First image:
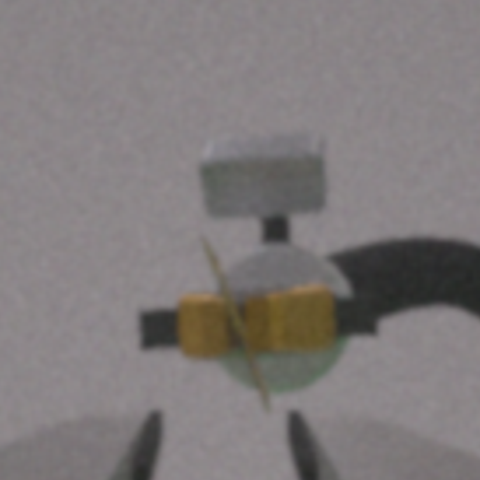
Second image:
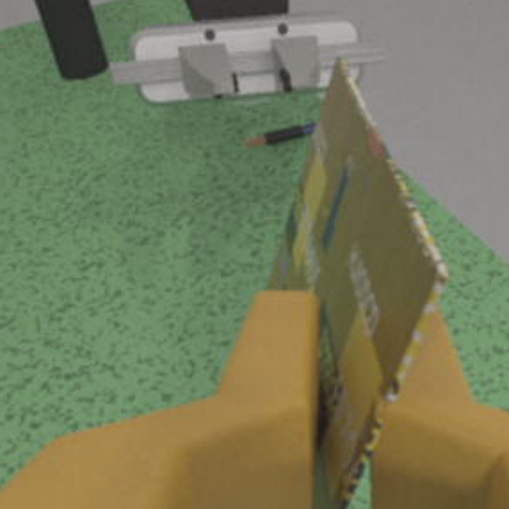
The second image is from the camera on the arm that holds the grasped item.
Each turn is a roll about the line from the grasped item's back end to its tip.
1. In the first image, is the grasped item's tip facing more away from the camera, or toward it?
Toward
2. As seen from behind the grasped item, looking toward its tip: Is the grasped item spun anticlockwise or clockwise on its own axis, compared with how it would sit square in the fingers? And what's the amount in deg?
Clockwise, 17.2°
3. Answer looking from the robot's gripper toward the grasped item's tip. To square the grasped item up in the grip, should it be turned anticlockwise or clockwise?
Anticlockwise
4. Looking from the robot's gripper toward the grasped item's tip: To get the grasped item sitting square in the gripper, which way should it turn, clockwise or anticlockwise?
Anticlockwise
